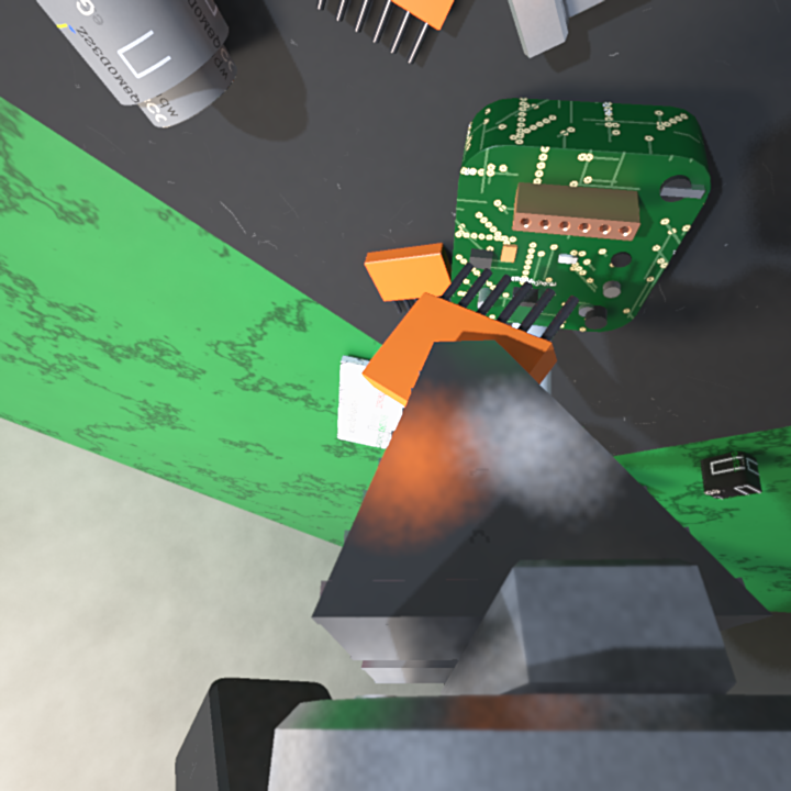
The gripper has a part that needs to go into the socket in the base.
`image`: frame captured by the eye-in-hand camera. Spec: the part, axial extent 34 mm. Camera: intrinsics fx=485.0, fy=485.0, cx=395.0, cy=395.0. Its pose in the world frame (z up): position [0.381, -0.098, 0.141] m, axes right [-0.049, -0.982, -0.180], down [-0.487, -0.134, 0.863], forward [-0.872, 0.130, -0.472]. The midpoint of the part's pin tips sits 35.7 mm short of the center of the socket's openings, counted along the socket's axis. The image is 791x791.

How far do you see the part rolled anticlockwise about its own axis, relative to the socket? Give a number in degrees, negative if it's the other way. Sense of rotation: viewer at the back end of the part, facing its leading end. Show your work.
Across its leading end, its midline runs from x=467, y=264 to x=577, y=300
Matched to the socket, that would run from x=464, y=250 to x=576, y=314
So it's rolled about 21° anticlockwise
=> +21
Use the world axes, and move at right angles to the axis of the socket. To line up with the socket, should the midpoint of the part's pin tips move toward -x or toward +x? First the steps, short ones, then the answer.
Move to the right ≈ 11.8 mm, along [0.19, -0.98, 0.00]
Move further from the camera ≈ 18.4 mm, along [-0.98, -0.19, 0.00]
x: 11.8 × 0.19 + 18.4 × -0.98 = -15.8 mm
=> -x
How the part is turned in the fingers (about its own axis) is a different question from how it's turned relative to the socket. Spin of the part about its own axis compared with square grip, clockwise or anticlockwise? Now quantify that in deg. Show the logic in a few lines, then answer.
Across its leading end, its midline runs from x=467, y=264 to x=577, y=300
Square in the fingers, that would run from x=464, y=254 to x=577, y=310
So it's rolled about 15° anticlockwise
=> anticlockwise, 15 degrees
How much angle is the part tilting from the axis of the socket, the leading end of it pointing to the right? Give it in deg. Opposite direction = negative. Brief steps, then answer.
Leading end at x=518, y=280
10 mm back along its center line: x=490, y=318
If it were straight, that would be at x=515, y=319
The difference has a component of 26.1 px to the left
At about 5.16 px/mm, that's 26.1 / 5.16 = 5.1 mm
Its back end leans asin(5.1 / 10) = 31° that way, so its leading end points to the right
=> +31
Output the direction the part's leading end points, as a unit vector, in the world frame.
[0.23, -0.47, -0.85]
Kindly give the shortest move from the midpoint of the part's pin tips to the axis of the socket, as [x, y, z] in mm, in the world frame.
[-15.9, -15.1, 0.0]
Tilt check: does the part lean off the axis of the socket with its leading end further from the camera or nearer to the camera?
nearer
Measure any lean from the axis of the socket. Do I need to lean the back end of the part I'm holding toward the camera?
Yes.
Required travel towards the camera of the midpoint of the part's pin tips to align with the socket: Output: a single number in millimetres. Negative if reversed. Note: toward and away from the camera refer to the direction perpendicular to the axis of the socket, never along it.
-18.4
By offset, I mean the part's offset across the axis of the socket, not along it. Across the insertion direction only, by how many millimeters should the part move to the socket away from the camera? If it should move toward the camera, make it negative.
+18.4 mm
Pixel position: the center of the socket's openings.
x=574, y=226
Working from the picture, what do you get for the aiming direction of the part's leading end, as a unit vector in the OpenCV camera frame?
[0.60, -0.79, 0.14]
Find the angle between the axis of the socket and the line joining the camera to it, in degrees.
42 degrees
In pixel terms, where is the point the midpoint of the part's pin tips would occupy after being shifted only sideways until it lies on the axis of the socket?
x=573, y=335
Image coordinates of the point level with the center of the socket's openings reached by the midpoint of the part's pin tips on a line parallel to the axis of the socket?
x=527, y=168
